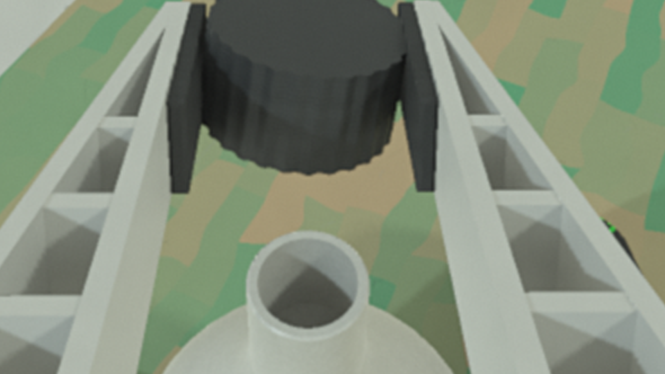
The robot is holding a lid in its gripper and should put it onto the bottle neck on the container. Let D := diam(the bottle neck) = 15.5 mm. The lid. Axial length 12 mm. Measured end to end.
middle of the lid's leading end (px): [295, 114]
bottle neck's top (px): [307, 281]
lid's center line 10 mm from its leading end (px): [307, 37]
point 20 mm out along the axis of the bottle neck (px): [307, 179]
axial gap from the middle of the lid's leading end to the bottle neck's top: 26.2 mm
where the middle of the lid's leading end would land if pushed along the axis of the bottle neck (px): [297, 253]
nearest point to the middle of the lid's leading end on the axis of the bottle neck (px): [307, 143]
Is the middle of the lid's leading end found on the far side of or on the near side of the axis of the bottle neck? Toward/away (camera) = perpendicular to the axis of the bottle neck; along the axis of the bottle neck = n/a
far side
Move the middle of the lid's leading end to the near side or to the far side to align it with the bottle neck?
near side
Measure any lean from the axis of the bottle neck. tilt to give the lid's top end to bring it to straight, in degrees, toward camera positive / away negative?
+14.8°
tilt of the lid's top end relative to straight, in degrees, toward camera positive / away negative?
-14.8°
